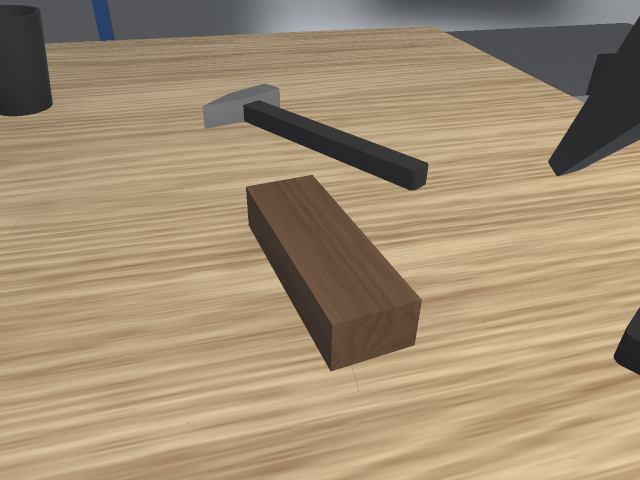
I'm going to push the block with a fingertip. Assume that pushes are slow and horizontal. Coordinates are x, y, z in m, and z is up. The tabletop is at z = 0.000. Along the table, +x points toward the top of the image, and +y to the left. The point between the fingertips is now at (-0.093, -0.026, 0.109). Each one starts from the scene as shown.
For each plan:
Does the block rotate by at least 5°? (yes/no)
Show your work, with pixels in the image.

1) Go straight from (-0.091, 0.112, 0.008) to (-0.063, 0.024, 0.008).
Center of mass: (319, 256)
Path: (253, 330) to (409, 298)
Looking along the push, its line passes 0.045 m right of the center of mass.
Pushing on the right turns it counterclockwise.
Answer: yes

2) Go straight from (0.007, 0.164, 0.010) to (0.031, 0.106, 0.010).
Center of mass: (319, 256)
Path: (194, 229) to (279, 212)
Looking along the push, its line passes 0.070 m left of the center of mass.
Pushing on the left turns it clockwise.
Answer: yes

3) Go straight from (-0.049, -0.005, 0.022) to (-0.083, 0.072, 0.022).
Center of mass: (319, 256)
Path: (458, 265) to (329, 302)
Looking along the push, its line passes 0.048 m left of the center of mass.
Pushing on the left turns it clockwise.
Answer: yes

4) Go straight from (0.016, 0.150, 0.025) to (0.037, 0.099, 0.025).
Center of mass: (319, 256)
Path: (214, 203) to (289, 189)
Looking along the push, its line passes 0.073 m left of the center of mass.
Pushing on the left turns it clockwise.
Answer: yes

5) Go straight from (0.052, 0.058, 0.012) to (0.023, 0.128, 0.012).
Center of mass: (319, 256)
Path: (344, 195) to (247, 214)
Looking along the push, its line passes 0.071 m right of the center of mass.
Pushing on the right turns it counterclockwise.
Answer: yes
